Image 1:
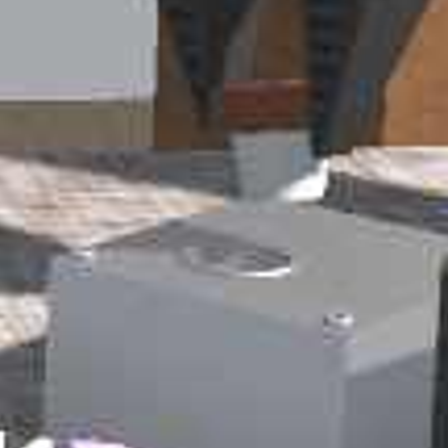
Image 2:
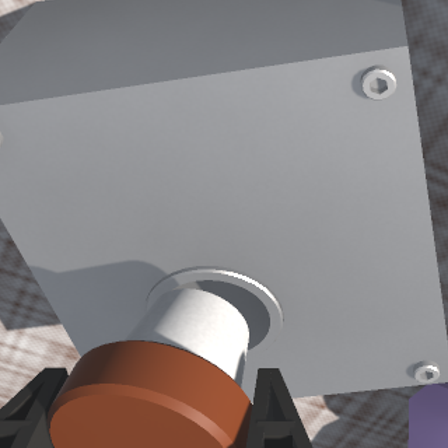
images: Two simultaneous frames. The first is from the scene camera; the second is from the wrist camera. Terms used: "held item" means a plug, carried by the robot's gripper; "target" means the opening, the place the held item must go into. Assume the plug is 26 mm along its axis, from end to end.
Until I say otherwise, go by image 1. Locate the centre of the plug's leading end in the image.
[284, 196]
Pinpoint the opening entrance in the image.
[241, 255]
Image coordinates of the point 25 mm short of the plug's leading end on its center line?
[278, 87]
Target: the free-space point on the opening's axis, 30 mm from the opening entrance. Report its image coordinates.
[248, 125]
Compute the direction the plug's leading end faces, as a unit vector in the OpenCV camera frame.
[0.06, 1.00, 0.00]
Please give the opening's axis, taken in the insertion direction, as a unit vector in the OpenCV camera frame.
[-0.04, 0.99, 0.14]
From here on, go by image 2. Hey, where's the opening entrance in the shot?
[213, 319]
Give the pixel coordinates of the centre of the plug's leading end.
[199, 325]
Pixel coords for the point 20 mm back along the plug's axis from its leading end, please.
[156, 424]
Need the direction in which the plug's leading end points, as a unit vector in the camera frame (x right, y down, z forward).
[0.16, -0.53, 0.83]
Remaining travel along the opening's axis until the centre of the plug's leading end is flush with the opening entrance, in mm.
12.0 mm
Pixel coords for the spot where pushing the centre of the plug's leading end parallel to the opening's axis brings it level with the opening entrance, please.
[210, 275]
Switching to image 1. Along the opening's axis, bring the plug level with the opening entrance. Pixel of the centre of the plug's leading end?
[281, 247]
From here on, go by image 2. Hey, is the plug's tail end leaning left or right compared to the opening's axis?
Left
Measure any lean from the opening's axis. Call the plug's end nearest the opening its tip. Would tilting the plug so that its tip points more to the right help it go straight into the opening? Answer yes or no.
no
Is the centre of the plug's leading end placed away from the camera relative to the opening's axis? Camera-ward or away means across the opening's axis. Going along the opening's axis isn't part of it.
No
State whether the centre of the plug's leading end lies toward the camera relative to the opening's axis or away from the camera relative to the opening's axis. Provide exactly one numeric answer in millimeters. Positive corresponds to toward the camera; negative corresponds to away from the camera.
+12.6
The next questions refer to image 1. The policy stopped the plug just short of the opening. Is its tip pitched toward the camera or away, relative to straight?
Its tip is pitched toward the camera.
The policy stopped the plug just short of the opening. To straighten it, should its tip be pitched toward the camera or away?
Its tip should be pitched away from the camera.
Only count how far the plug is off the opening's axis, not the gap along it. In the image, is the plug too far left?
No
